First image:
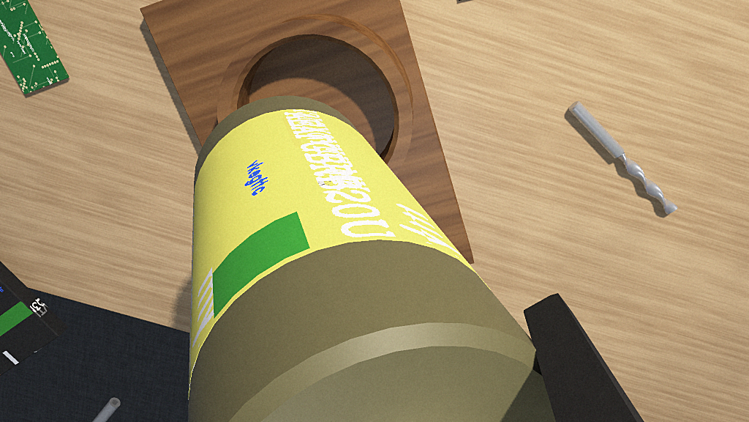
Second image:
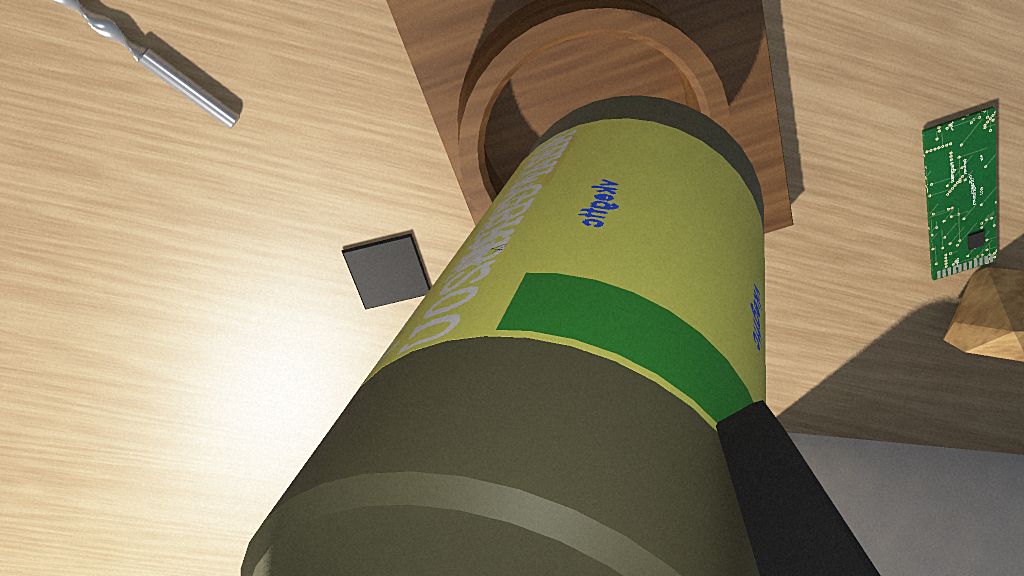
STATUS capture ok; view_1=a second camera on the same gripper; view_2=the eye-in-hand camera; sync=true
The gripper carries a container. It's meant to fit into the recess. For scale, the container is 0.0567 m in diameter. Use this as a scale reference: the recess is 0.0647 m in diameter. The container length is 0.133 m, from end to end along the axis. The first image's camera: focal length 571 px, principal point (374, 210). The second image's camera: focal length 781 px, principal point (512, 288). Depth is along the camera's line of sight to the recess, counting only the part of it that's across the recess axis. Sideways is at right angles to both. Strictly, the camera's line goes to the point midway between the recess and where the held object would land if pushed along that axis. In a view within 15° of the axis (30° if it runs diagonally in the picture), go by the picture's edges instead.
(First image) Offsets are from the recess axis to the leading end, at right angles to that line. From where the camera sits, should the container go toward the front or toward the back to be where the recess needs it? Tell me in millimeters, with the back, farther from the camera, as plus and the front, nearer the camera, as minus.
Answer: -4.9 mm
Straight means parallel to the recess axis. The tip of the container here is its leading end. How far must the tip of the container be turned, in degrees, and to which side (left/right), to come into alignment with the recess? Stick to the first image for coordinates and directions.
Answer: 17 degrees, right
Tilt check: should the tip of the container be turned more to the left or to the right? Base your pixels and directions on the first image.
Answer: right
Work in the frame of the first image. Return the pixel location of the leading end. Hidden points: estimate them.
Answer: (285, 181)
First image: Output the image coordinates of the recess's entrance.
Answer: (314, 122)
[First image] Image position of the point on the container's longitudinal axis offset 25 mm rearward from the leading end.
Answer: (297, 213)
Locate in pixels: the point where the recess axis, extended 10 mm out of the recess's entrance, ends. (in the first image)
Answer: (310, 129)
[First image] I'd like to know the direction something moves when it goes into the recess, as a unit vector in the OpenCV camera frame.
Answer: [0.07, -0.40, 0.91]
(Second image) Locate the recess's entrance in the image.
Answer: (594, 149)
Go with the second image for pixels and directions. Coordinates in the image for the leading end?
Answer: (635, 214)
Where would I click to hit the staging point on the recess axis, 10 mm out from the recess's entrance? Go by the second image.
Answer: (600, 162)
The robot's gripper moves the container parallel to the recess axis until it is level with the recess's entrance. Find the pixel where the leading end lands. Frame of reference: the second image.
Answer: (598, 131)
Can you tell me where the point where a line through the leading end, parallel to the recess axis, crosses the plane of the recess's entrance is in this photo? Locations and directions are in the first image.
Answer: (313, 135)
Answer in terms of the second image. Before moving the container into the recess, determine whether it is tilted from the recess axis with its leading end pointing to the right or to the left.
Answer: Right
